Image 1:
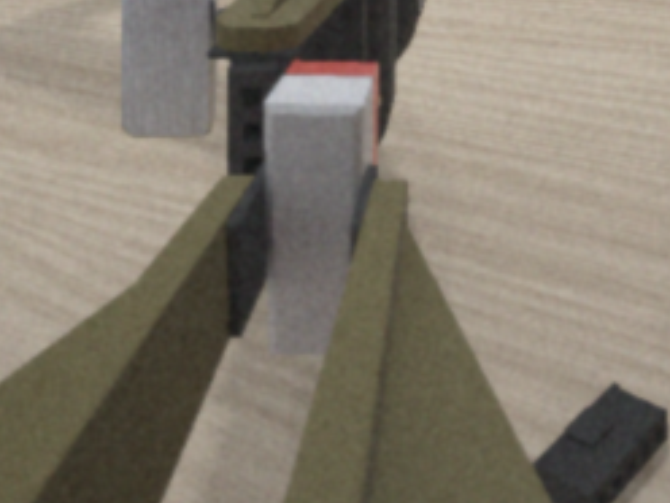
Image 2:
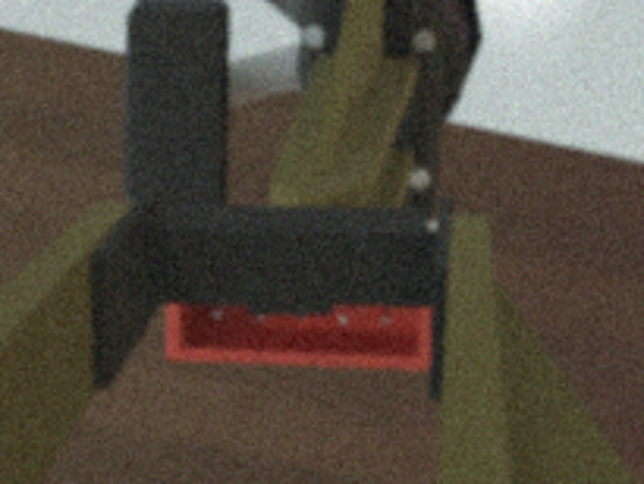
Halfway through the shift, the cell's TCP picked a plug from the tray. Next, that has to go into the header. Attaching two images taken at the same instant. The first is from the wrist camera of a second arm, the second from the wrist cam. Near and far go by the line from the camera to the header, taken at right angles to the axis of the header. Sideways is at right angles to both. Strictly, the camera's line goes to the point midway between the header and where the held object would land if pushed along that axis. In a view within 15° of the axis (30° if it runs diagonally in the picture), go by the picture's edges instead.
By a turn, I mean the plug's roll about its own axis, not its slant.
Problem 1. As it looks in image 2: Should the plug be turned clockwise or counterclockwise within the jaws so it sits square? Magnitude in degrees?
0°
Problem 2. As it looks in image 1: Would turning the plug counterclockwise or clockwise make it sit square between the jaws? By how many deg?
0°
